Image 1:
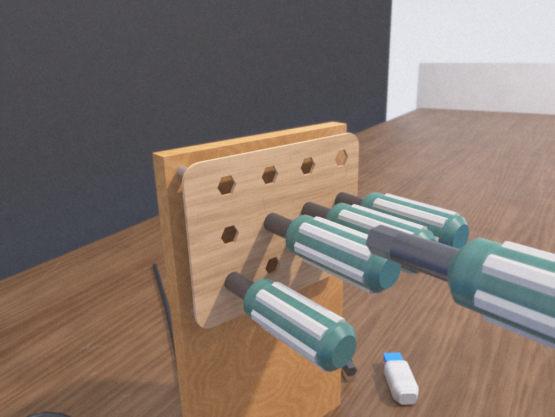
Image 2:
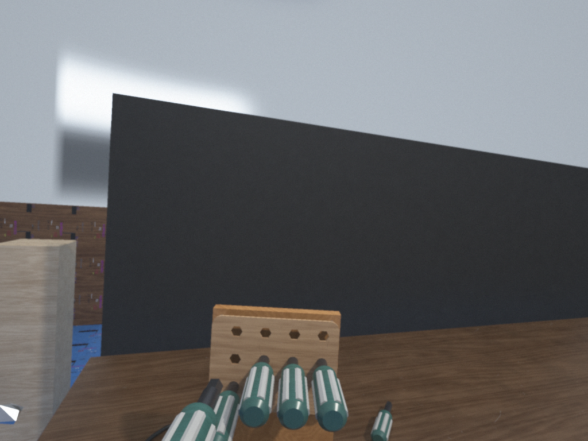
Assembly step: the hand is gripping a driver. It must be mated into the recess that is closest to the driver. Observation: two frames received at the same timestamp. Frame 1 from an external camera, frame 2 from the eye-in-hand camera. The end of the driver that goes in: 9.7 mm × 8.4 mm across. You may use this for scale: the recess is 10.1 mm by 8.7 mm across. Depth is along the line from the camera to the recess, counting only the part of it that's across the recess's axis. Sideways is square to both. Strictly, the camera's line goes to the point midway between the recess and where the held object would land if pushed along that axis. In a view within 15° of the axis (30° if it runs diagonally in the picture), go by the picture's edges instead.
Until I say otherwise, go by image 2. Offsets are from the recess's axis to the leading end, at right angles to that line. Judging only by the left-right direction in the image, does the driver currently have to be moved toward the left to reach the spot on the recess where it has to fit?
Yes
